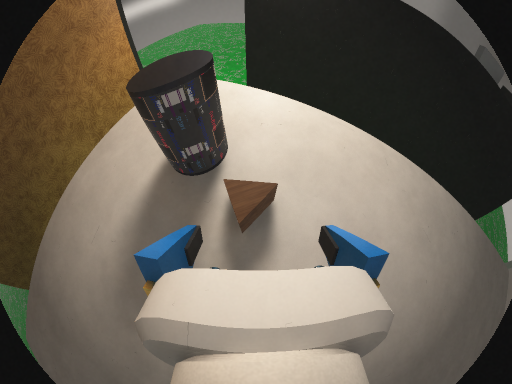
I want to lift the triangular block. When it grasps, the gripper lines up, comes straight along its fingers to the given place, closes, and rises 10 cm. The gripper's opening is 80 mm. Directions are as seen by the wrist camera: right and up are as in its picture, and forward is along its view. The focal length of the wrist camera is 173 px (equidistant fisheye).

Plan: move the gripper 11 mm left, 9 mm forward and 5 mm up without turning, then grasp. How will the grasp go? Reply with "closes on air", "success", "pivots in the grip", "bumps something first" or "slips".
closes on air

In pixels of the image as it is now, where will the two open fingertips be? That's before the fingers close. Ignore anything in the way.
(191, 223) and (301, 224)

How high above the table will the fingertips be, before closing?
38 mm

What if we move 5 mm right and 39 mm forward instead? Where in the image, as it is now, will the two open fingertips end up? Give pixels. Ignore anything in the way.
(220, 223) and (309, 223)

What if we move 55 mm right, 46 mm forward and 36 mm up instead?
(276, 183) and (353, 184)

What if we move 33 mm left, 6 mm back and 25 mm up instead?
(154, 196) and (272, 197)
